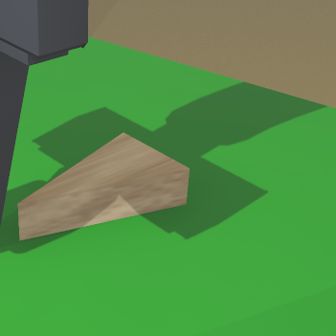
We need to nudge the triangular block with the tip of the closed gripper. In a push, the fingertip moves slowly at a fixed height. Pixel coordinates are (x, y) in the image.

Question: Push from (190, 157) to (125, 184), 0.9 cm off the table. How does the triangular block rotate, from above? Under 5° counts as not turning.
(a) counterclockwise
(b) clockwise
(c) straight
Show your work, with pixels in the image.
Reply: In the image, it goes mostly left.
The center of mass is at (112, 184). Projected to the push's height, it's at (112, 190).
The push's line passes through the center of mass.
Pushing left, through the center of mass, slides it with almost no turn.
Answer: c
